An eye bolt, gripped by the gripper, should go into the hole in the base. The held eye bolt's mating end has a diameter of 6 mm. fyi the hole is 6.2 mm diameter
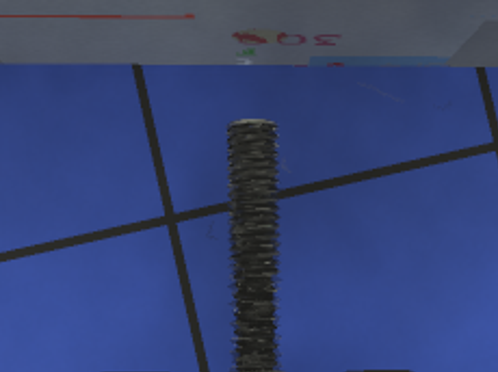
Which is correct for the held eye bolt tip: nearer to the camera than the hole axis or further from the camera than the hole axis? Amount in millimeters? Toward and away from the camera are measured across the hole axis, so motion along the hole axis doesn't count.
1.0 mm further

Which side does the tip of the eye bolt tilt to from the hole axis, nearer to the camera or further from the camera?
Further

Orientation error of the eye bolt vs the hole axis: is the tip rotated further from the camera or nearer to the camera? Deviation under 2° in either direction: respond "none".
Further
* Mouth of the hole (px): (259, 36)
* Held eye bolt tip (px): (252, 124)
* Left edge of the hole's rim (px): (231, 36)
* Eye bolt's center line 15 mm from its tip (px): (254, 258)
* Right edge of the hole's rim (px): (287, 36)
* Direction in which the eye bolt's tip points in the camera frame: [-0.02, -0.99, 0.12]
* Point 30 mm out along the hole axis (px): (259, 308)
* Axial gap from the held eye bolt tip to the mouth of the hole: 9.7 mm
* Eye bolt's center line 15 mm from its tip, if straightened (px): (252, 259)
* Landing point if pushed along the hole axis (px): (252, 38)
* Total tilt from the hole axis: 4°
